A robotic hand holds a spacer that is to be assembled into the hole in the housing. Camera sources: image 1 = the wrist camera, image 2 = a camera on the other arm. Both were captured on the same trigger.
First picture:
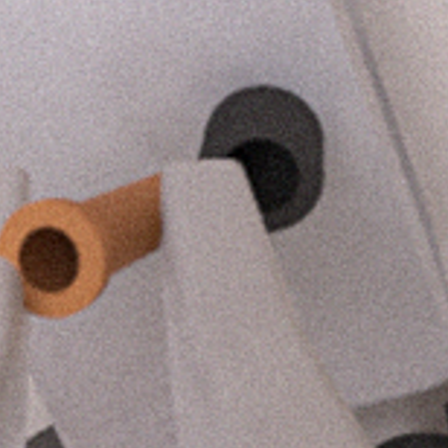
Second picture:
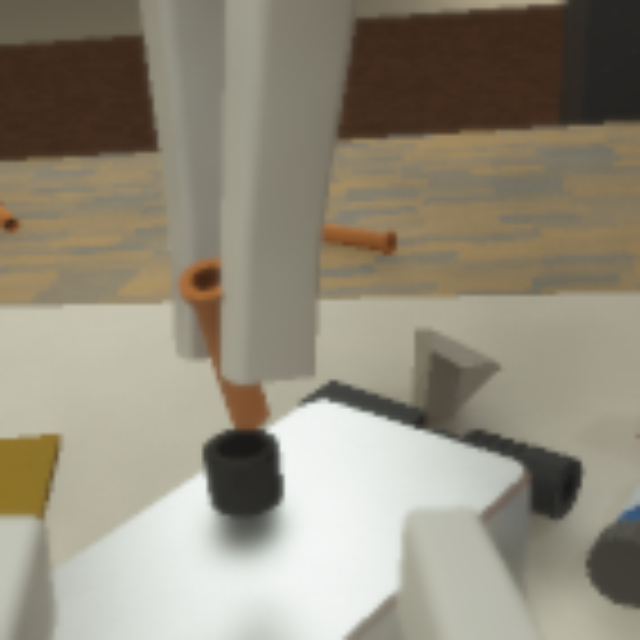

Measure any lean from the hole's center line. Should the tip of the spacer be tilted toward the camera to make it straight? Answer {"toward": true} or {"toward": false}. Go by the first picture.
{"toward": true}
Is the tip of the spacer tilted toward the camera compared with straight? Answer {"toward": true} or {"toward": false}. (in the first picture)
{"toward": false}
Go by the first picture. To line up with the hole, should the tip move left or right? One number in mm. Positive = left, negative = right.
-8.5
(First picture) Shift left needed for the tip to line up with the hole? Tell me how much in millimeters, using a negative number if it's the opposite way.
-8.5
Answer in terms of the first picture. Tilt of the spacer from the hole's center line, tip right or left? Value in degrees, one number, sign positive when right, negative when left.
14
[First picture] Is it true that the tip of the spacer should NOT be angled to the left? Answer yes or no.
no
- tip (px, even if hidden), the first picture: (176, 201)
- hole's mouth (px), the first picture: (259, 176)
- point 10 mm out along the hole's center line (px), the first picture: (256, 211)
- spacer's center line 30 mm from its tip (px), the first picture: (61, 254)
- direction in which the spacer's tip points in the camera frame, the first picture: [0.34, -0.07, 0.94]
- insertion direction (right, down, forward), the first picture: [0.13, -0.32, 0.94]
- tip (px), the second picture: (250, 415)
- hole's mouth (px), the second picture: (240, 446)
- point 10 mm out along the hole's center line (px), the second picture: (235, 400)
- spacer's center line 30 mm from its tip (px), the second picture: (211, 290)
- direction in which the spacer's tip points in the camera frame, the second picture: [0.19, 0.63, 0.75]
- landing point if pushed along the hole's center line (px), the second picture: (256, 467)
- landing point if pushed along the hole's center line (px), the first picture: (186, 164)
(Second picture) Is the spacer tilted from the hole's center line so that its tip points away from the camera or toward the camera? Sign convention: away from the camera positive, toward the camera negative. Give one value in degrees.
17
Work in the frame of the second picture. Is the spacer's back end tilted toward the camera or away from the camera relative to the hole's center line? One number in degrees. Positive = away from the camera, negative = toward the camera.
-17
